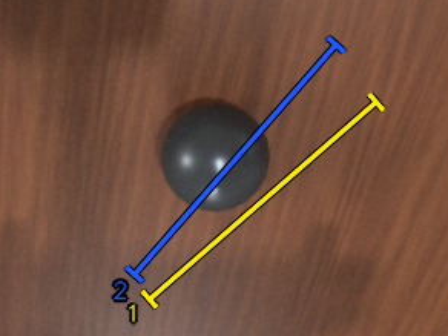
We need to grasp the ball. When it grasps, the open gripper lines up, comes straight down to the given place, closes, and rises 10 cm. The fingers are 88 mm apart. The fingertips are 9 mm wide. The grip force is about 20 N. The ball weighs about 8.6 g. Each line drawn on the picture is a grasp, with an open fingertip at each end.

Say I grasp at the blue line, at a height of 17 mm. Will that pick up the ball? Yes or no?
Yes
